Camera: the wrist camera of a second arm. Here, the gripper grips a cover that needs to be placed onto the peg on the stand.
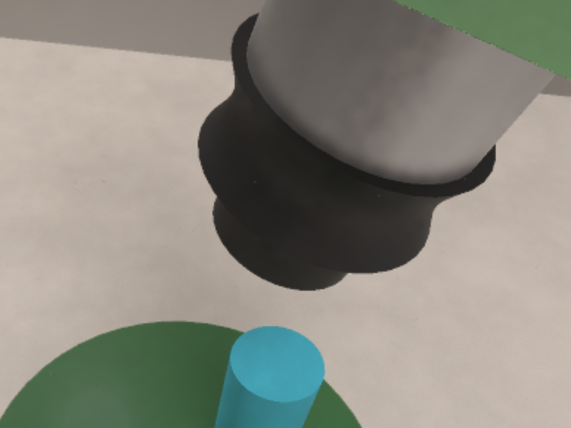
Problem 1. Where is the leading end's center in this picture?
(284, 231)
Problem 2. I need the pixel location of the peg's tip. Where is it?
(277, 362)
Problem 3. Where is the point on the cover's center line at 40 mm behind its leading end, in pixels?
(385, 62)
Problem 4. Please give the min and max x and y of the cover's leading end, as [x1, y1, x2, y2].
[212, 177, 352, 291]
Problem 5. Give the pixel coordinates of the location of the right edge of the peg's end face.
(324, 375)
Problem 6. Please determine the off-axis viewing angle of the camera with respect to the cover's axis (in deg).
51°
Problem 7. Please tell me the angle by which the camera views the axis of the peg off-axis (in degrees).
39°
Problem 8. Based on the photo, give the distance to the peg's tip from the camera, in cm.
16.2 cm
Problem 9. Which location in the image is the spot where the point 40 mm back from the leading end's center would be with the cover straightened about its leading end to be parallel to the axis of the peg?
(333, 42)
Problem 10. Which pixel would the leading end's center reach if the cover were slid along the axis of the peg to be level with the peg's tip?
(252, 349)
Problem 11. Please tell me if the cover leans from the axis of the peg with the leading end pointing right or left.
Left
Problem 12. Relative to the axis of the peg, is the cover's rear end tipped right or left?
Right
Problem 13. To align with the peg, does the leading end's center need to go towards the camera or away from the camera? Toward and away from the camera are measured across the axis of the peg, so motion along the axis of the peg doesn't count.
Towards
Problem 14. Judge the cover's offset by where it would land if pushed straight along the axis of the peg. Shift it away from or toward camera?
Toward
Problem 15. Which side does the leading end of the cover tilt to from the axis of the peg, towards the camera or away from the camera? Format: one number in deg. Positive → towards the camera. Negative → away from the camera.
-1
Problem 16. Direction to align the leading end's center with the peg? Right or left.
Right
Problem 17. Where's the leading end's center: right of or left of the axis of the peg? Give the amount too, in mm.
Left, 7 mm
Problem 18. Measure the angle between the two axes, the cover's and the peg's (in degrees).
13°
